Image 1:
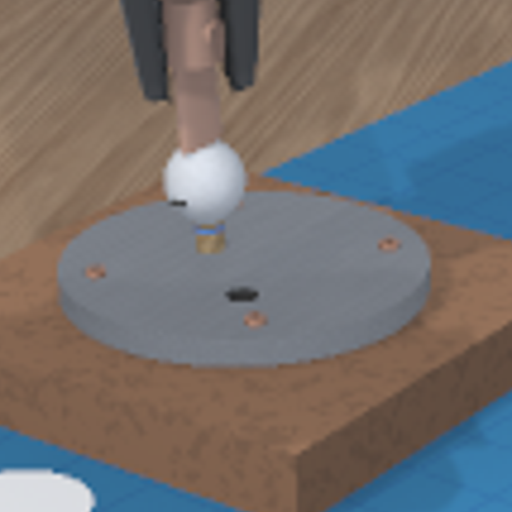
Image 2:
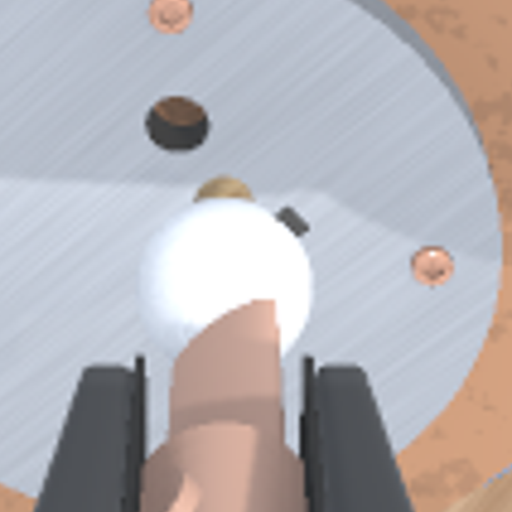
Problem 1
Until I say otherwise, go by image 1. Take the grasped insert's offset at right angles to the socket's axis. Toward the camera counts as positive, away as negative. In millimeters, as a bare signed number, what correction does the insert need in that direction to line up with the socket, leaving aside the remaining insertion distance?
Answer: 2.5
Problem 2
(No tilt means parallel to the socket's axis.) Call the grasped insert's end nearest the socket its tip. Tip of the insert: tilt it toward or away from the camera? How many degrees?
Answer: Toward, 2°
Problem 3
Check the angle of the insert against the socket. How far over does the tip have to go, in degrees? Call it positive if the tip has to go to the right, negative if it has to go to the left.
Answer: -3°
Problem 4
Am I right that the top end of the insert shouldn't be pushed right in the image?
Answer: No
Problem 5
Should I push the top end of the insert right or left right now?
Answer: Right
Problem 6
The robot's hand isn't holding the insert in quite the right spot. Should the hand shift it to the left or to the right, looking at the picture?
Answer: It should shift it to the right.
